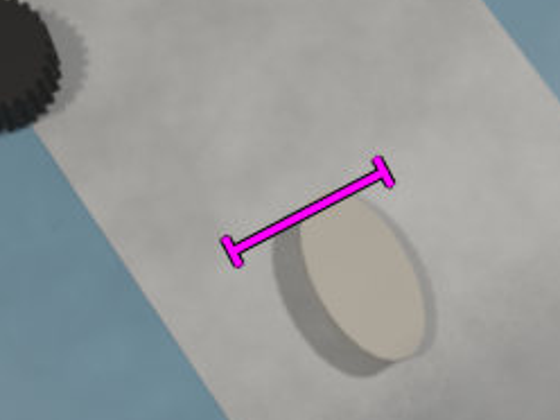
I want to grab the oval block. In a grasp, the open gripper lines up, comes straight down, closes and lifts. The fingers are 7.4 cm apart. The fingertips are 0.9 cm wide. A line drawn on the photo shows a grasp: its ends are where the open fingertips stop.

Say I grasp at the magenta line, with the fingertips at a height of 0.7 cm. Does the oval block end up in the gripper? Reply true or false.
false
